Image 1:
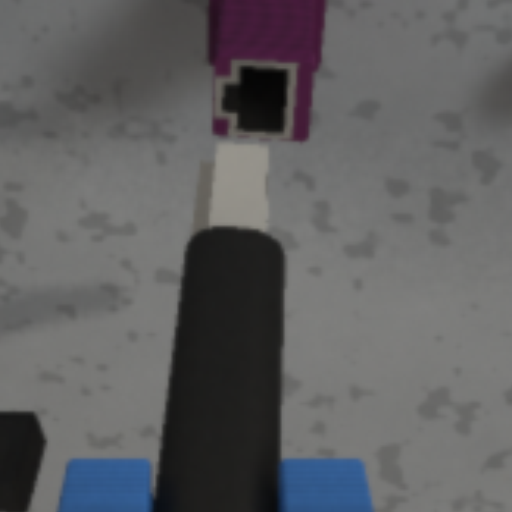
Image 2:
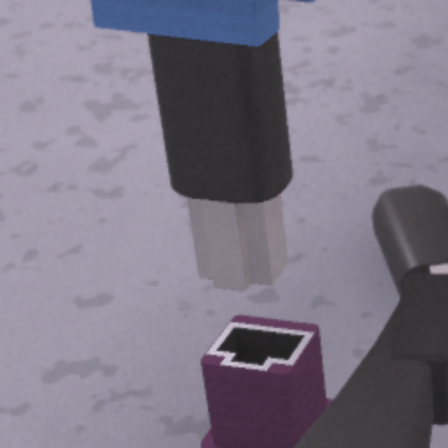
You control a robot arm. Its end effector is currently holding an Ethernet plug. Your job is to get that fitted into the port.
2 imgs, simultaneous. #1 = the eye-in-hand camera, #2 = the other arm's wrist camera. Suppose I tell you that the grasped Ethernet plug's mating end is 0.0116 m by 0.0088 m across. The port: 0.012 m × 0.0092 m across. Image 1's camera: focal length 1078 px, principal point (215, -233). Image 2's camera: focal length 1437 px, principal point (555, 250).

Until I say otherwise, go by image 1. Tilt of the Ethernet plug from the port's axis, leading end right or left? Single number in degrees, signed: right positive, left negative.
1
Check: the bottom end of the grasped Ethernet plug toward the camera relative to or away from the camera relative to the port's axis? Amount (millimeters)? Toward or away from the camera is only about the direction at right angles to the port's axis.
Toward, 0.2 mm
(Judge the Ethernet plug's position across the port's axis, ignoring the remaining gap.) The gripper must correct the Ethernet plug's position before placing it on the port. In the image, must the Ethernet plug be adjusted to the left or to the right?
To the right
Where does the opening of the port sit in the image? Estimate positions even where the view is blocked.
(262, 100)
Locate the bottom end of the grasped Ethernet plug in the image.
(242, 176)
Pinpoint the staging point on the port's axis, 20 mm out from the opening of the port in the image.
(257, 213)
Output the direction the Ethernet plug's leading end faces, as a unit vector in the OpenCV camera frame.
[0.08, -0.44, 0.90]
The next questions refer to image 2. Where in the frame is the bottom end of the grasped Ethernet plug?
(244, 271)
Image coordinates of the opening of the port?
(260, 343)
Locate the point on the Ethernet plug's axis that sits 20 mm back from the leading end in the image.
(228, 152)
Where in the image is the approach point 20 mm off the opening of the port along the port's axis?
(246, 232)
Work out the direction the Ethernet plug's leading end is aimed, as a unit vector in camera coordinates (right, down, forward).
[0.00, 0.86, 0.51]
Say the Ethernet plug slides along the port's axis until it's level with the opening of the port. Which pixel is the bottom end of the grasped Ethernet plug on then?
(254, 350)
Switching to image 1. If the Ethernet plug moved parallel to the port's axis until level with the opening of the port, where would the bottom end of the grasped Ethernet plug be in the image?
(247, 98)
